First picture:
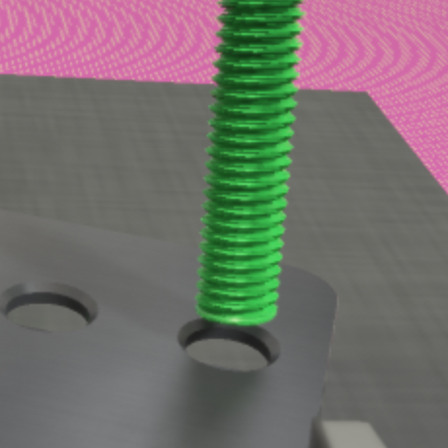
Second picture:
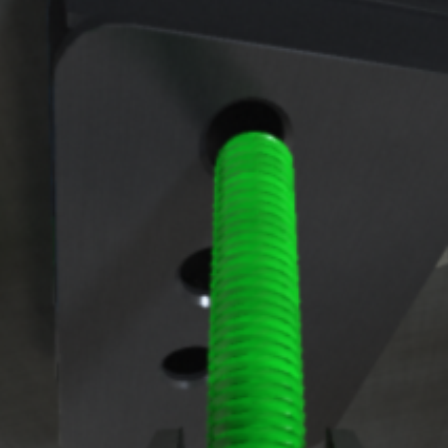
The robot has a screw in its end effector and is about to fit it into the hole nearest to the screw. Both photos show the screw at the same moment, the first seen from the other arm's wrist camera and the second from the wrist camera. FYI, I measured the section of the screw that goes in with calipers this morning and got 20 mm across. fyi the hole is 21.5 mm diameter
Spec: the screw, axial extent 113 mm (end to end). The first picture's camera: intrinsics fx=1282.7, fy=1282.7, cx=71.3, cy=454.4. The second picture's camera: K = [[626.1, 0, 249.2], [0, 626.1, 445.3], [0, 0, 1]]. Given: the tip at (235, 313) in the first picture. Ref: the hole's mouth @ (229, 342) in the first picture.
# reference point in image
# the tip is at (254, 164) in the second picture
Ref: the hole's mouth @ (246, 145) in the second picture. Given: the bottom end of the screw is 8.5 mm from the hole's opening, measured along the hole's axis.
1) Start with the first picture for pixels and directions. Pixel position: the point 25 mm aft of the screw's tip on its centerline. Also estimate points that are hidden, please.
(243, 210)
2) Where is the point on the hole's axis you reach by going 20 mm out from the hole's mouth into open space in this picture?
(242, 270)
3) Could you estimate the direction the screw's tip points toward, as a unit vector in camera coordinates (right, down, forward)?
[-0.03, 0.91, 0.41]
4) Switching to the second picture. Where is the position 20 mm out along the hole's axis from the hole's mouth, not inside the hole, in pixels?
(262, 194)
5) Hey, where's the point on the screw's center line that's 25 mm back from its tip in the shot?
(254, 237)
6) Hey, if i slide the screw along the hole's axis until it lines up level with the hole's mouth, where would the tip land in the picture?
(247, 144)
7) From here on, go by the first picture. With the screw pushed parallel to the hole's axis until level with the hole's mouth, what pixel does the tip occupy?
(229, 343)
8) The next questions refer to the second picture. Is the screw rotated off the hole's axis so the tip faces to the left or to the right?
right
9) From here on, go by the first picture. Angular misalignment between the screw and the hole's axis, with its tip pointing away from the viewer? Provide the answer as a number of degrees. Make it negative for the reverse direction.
-11
